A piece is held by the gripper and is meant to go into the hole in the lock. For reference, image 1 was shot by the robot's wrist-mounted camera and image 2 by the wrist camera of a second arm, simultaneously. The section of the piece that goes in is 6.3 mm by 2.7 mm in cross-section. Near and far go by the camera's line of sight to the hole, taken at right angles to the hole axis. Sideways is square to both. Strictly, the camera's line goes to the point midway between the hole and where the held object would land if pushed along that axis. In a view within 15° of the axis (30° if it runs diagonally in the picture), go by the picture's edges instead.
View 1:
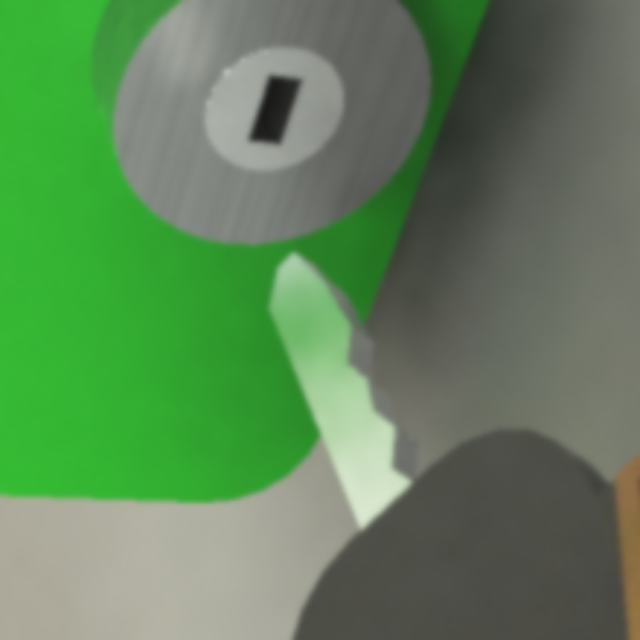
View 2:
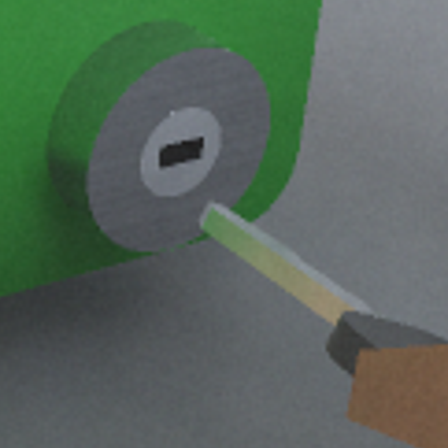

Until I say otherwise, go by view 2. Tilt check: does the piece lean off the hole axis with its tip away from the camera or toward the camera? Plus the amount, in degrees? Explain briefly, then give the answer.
If it were straight, the piece would be seen about 48° from end-on
It's seen about 47° from end-on
Its tail end leans 48 - 47 = 1° toward the camera, so its tip points away from the camera
Answer: Away, 1°
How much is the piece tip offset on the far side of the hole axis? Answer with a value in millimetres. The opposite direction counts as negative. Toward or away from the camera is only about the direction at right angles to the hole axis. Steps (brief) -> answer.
View 2: tip at (209, 212), hole at (181, 152)
View 1: tip at (297, 267), hole at (274, 109)
Let g be the gap along the axis, d the offset away from view 2's camera, and s the offset downward in view 2
s ≈ 3.9 mm
In view 2 it looks 6.8 mm out along the axis: 0.71 g + 0.7 d - 0.01 s = 6.8
In view 1 it looks -4.1 mm across the axis (right is positive): 0.98 d + 0.2 s = -4.1
Solving: g = 14.5 mm, d = -5.0 mm
Answer: -5.0
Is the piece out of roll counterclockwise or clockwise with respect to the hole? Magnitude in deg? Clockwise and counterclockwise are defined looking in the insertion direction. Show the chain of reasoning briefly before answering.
Across its tip, its midline runs from (203, 222) to (214, 202)
Matched to the hole, that would run from (207, 222) to (210, 202)
So it's rolled about 28° clockwise
Answer: Clockwise, 28°
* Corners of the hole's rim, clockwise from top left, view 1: (268, 73), (303, 78), (280, 145), (246, 141)
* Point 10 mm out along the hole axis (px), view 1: (306, 174)
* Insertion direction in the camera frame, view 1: [-0.30, -0.61, 0.73]
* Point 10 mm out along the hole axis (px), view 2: (229, 186)
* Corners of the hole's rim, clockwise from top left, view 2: (160, 146), (204, 136), (201, 158), (157, 169)
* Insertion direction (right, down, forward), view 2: [-0.49, -0.48, 0.73]
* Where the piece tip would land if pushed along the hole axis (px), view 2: (139, 161)
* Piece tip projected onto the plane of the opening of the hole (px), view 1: (253, 171)
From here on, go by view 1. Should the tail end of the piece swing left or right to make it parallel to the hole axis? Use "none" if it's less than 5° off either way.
none
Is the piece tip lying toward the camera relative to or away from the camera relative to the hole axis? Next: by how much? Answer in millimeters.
Away, 4.9 mm
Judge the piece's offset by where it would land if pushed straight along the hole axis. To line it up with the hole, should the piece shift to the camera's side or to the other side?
the camera's side
